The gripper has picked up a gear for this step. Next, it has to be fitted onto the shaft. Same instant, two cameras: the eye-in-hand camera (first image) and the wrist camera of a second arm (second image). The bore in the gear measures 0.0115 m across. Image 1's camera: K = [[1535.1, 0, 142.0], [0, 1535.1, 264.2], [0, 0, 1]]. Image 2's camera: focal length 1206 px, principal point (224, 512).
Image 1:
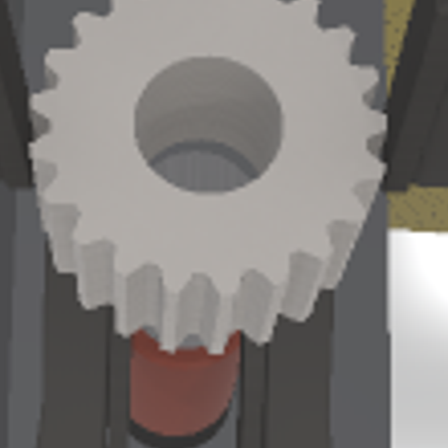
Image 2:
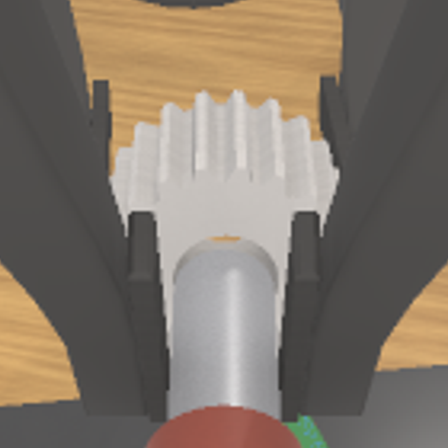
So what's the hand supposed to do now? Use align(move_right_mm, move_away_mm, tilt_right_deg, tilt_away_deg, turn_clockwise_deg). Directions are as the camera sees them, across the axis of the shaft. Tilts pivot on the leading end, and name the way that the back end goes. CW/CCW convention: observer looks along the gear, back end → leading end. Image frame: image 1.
align(-0.2, 0.0, 0, 0, 0)
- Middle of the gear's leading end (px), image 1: (200, 200)
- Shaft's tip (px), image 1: (196, 208)
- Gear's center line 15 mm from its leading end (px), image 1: (207, 131)
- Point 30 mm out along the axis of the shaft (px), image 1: (216, 55)
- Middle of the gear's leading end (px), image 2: (226, 281)
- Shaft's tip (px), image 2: (223, 292)
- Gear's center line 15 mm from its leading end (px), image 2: (224, 206)
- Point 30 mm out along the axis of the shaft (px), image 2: (223, 150)
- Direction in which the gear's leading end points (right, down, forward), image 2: [0.01, 0.72, -0.70]
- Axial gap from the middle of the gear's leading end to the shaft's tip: 2.0 mm
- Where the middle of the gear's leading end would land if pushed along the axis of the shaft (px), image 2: (226, 292)
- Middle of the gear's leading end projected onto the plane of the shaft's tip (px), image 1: (199, 208)
